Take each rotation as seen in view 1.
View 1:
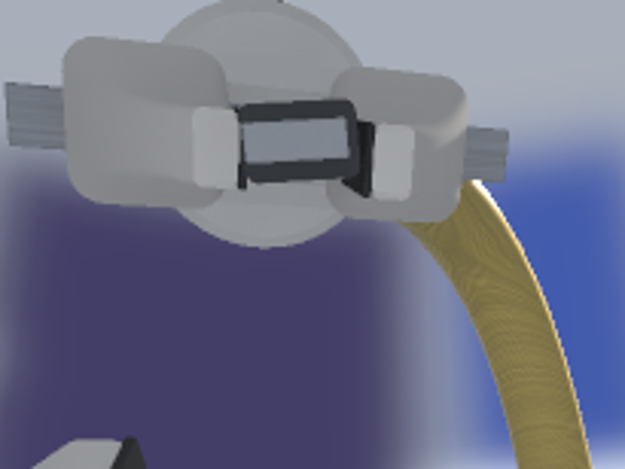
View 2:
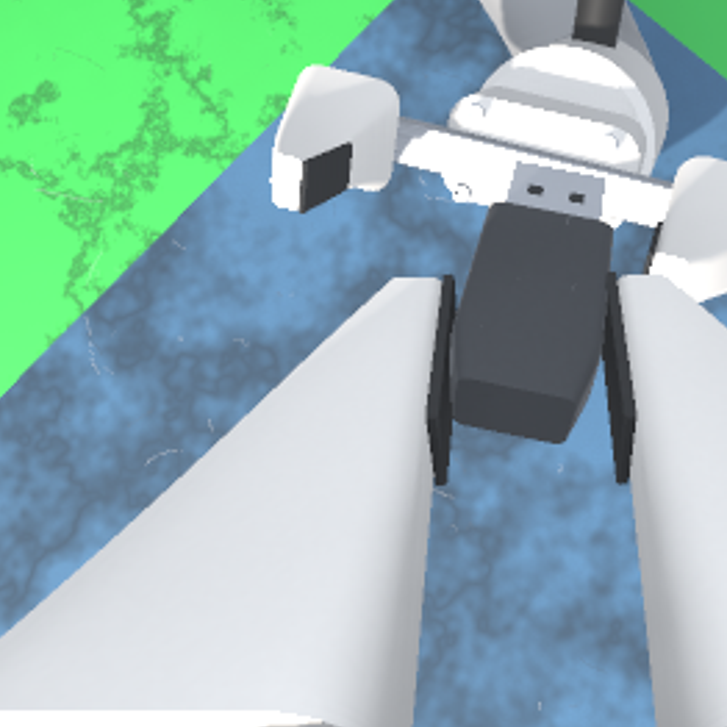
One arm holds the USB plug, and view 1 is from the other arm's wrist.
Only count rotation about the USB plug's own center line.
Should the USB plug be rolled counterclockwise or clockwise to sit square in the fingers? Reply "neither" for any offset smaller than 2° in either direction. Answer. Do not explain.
clockwise
